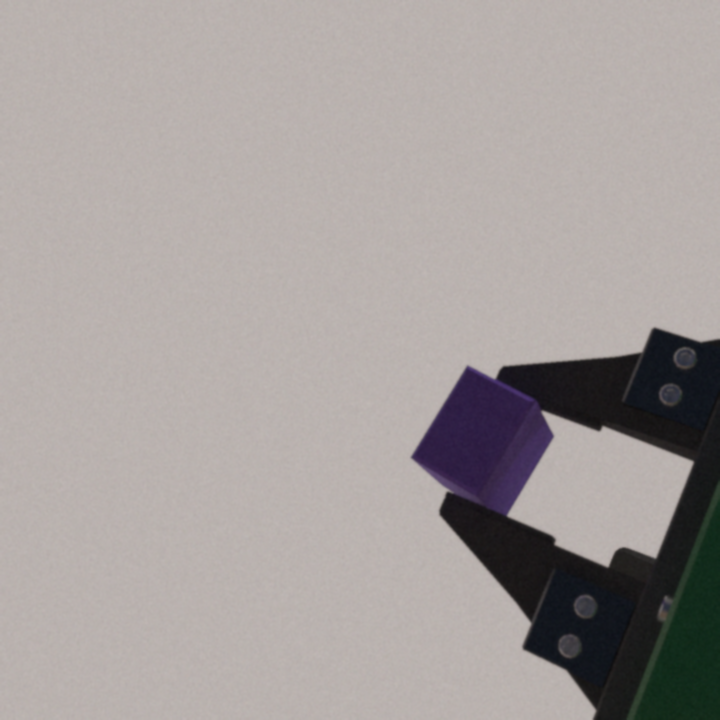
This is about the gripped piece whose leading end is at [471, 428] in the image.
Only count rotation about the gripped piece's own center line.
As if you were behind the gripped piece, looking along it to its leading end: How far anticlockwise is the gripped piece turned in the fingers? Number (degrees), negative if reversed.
8
